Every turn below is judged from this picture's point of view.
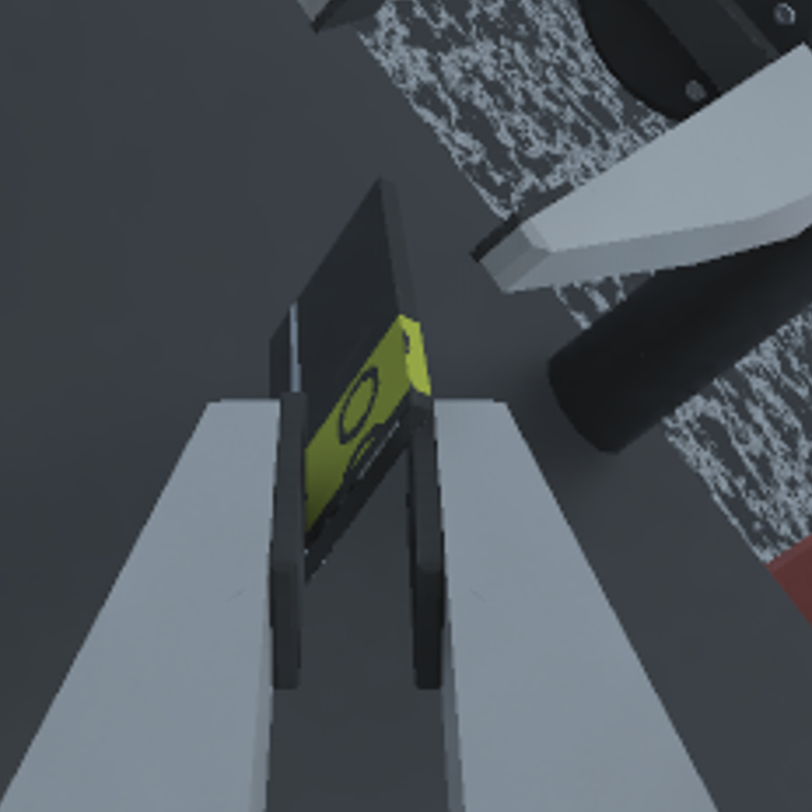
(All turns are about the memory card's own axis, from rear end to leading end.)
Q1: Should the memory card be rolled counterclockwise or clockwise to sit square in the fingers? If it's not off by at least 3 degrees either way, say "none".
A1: Counterclockwise
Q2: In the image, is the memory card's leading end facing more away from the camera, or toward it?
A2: Away
